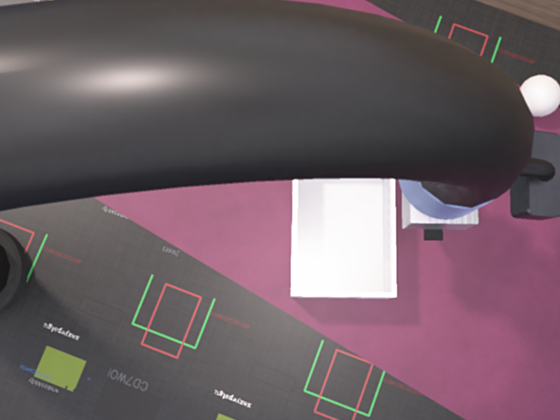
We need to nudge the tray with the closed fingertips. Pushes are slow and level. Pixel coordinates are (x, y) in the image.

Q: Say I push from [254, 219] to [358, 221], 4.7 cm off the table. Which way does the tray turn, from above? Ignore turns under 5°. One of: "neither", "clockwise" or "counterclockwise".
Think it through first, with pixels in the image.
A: In the image, it goes mostly right.
The center of mass is at [340, 225]. Projected to the push's height, it's at [343, 221].
The push's line passes through the center of mass.
Pushing right, through the center of mass, slides it with almost no turn.
Answer: neither
